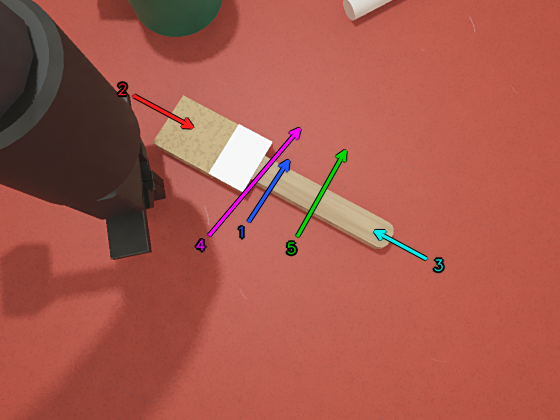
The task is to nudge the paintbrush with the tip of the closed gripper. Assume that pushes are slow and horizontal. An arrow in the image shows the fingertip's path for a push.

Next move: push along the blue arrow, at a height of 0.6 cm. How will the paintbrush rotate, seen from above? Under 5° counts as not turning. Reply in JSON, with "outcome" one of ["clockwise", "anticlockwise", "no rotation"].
{"outcome": "anticlockwise"}
